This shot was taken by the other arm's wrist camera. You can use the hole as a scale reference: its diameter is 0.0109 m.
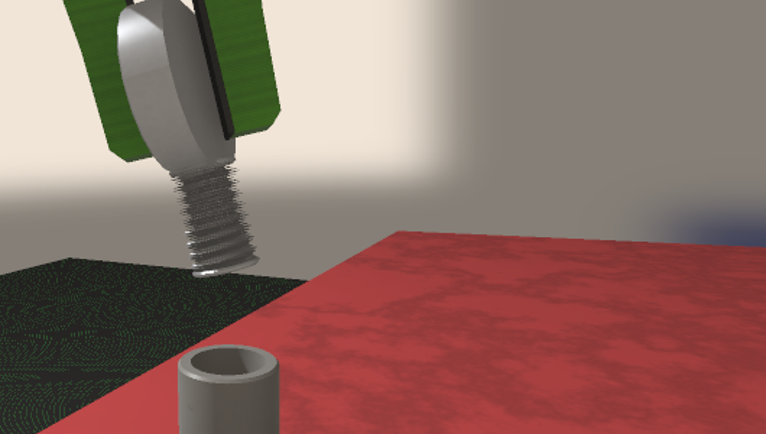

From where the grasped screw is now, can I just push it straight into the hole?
No. Swing the grasped screw's tail end 12° to the right and 5° toward the viewer, pivoting on its tip. Then slide it straight in.
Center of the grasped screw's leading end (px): [226, 269]
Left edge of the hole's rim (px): [190, 360]
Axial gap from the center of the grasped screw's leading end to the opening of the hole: 13.4 mm
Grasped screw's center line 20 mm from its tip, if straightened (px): [224, 126]
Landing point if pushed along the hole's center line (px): [227, 361]
